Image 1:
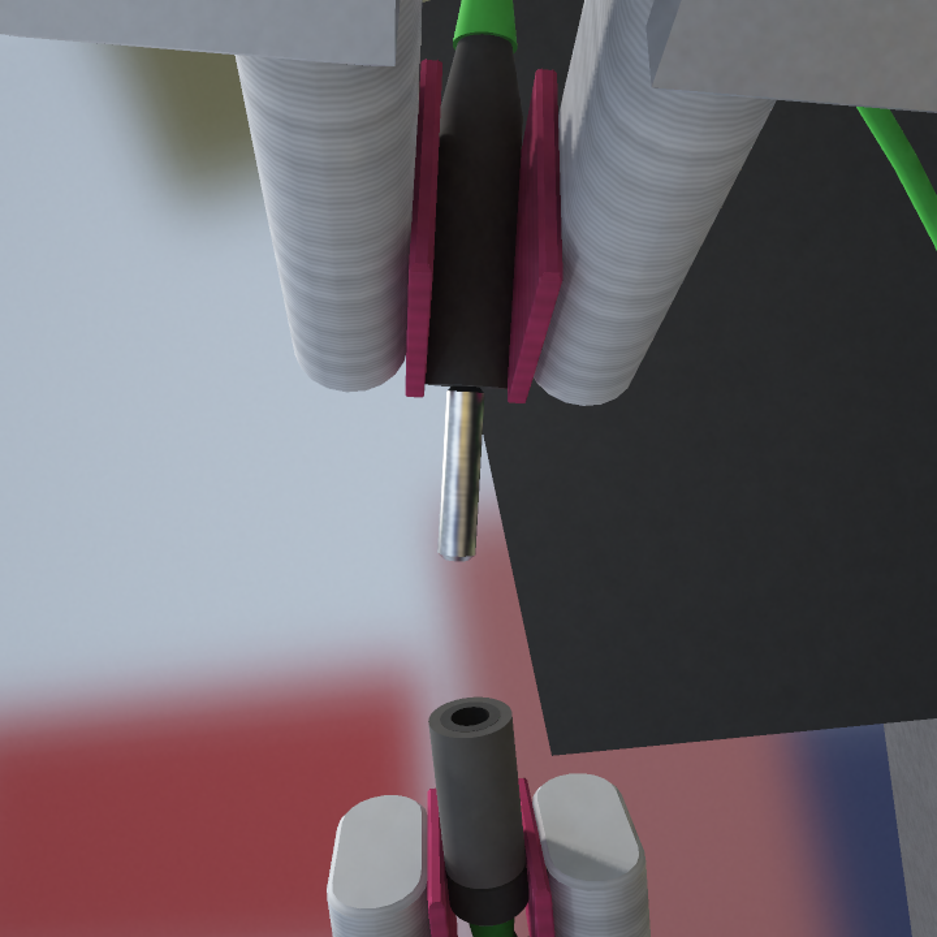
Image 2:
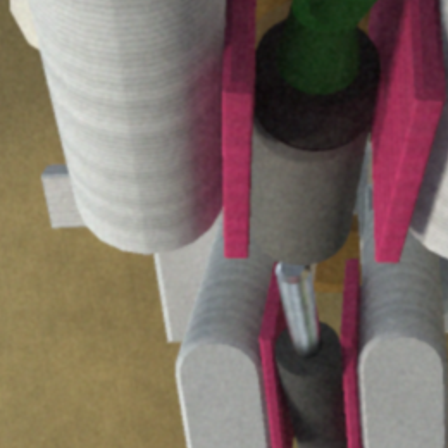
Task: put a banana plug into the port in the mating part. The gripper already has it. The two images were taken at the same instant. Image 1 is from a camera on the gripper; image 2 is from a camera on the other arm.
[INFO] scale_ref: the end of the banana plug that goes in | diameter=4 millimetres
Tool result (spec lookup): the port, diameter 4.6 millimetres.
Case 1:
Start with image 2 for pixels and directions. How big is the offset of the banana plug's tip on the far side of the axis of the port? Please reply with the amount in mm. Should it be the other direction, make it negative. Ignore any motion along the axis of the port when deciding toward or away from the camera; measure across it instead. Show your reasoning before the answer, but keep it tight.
Image 2: tip at (292, 267), port at (300, 220)
Image 1: tip at (456, 559), port at (470, 716)
Let g be the gap along the axis, d the offset away from image 2's camera, and s the offset to the right in image 2
s ≈ -0.3 mm
In image 2 it looks 5.4 mm out along the axis: 0.51 g - 0.86 d = 5.4
In image 1 it looks 15.9 mm out along the axis: 0.89 g - 0.46 d + 0.04 s = 15.9
Solving: g = 21.1 mm, d = 6.2 mm
Answer: +6.2

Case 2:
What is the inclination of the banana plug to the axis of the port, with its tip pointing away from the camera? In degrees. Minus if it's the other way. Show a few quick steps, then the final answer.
Tip at (292, 267)
30 mm back along its center line: (316, 392)
If it were straight, that would be at (281, 368)
The difference has a component of 22.0 px closer to the camera
At about 6.68 px/mm, that's 22.0 / 6.68 = 3.3 mm
Its back end leans asin(3.3 / 30) = 6° that way, so its tip points farther from the camera
Answer: +6

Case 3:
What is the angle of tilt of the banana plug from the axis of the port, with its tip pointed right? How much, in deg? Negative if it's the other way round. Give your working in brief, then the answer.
Tip at (292, 267)
30 mm back along its center line: (316, 392)
If it were straight, that would be at (281, 368)
The difference has a component of 36.7 px right
At about 7.22 px/mm, that's 36.7 / 7.22 = 5.1 mm
Its back end leans asin(5.1 / 30) = 10° that way, so its tip points left
Answer: -10
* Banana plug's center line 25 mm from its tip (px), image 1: (469, 318)
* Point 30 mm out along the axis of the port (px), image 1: (443, 465)
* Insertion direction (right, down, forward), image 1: [0.10, 0.98, 0.19]
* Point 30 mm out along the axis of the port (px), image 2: (286, 347)
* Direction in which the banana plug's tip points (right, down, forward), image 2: [-0.10, -0.53, -0.84]
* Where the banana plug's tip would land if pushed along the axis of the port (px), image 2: (303, 165)
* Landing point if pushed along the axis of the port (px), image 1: (475, 743)
